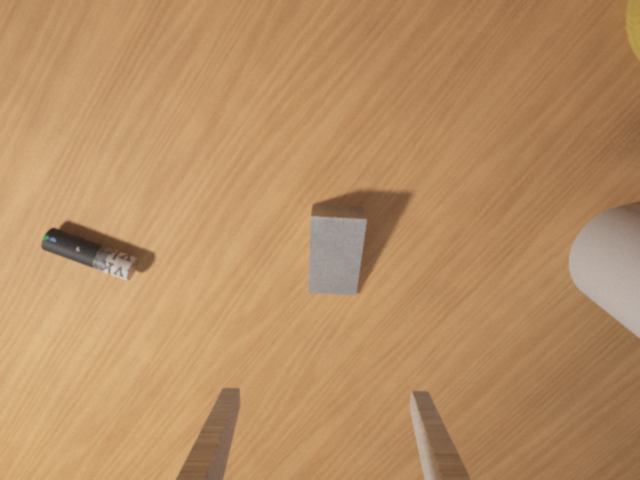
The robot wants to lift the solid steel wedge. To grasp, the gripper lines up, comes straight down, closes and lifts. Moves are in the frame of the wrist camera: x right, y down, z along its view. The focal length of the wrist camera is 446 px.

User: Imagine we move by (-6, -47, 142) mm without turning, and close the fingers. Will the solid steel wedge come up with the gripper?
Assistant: No

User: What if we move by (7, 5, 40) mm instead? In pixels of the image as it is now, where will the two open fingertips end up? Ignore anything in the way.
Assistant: (270, 377) and (407, 379)

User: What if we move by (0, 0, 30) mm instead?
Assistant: (252, 371) and (396, 374)

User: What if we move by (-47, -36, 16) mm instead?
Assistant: (131, 294) and (286, 296)

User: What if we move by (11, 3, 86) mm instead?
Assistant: (286, 347) and (398, 348)
